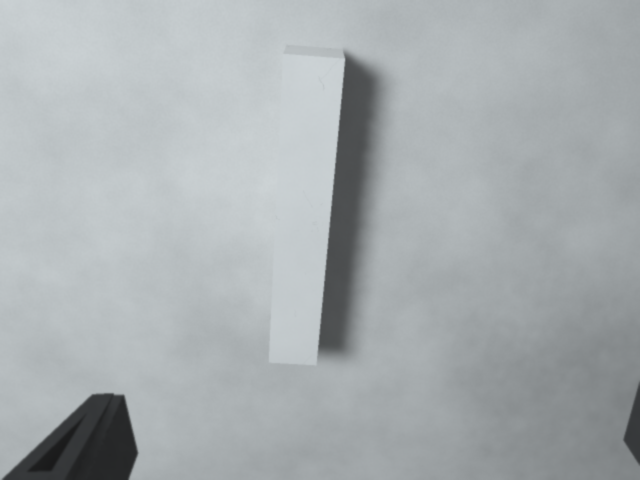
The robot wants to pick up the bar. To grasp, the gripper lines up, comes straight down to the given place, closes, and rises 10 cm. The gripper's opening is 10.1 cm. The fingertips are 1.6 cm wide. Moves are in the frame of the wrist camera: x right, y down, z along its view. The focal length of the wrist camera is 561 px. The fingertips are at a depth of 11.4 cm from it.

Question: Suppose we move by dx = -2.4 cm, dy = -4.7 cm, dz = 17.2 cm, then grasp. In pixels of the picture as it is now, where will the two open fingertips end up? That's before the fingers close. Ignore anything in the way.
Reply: [198, 222] and [396, 215]

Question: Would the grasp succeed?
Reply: Yes.
